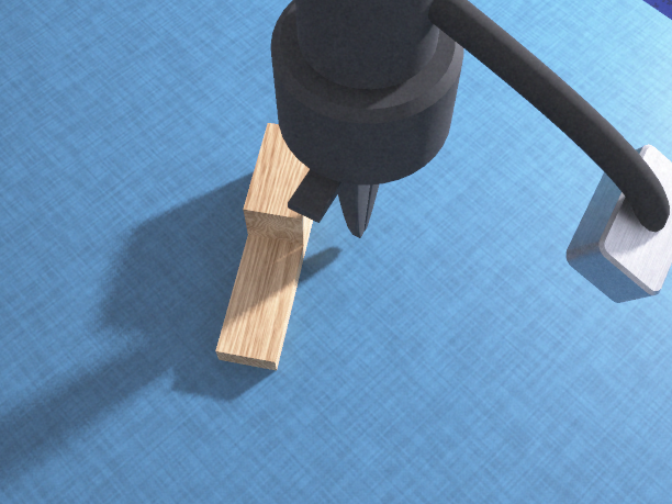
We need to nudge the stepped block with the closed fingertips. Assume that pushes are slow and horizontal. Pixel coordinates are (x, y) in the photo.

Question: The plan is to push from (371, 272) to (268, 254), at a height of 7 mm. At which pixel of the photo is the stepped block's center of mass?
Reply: (279, 219)

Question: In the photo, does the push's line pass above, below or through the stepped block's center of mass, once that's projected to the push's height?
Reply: Below it

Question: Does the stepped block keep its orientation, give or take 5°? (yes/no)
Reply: no
